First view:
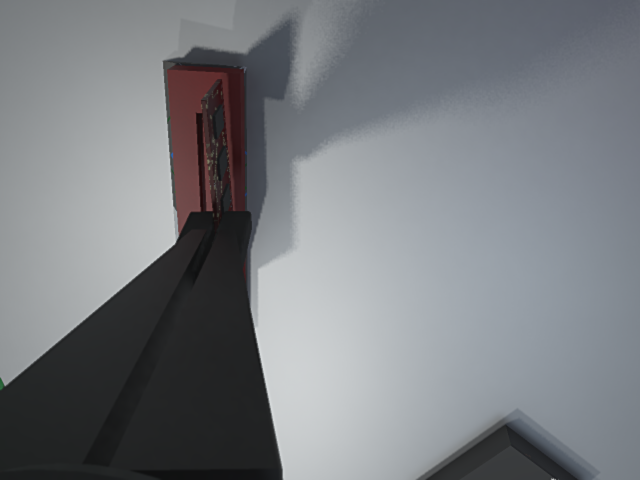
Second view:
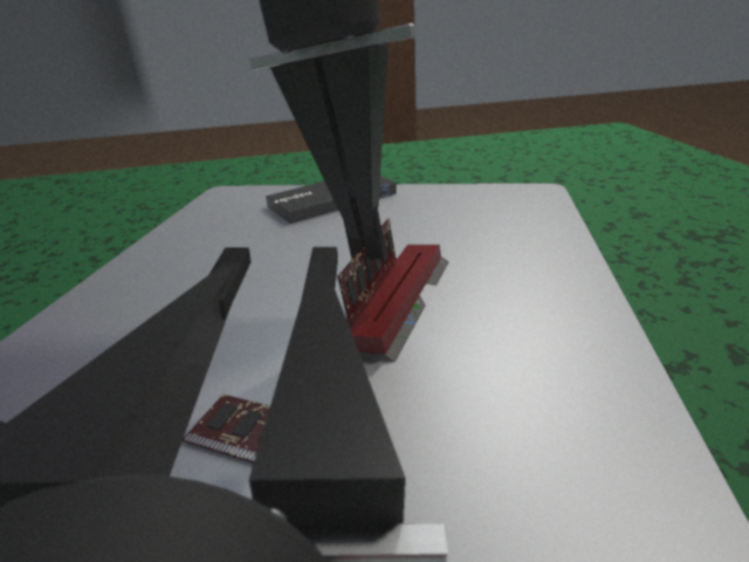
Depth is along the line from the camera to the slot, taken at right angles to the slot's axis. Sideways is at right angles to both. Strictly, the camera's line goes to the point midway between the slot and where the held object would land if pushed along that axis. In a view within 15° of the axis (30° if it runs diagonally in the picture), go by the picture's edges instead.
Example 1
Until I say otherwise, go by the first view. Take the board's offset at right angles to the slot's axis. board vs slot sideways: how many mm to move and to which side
5.1 mm, left
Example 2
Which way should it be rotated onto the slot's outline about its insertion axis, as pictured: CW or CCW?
CW
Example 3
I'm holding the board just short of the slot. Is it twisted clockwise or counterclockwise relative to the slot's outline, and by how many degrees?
Counterclockwise, 3.2 degrees.
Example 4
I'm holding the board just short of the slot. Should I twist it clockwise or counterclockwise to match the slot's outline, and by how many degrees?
Clockwise, 3.2 degrees.
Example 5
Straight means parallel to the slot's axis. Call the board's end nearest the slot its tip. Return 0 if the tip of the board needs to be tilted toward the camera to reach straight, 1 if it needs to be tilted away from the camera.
1
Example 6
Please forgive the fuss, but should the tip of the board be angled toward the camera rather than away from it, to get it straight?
No
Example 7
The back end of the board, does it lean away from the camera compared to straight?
Yes
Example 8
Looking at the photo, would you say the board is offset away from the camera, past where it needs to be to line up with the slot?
No
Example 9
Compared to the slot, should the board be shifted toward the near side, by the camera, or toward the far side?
Toward the far side, 16.7 mm.
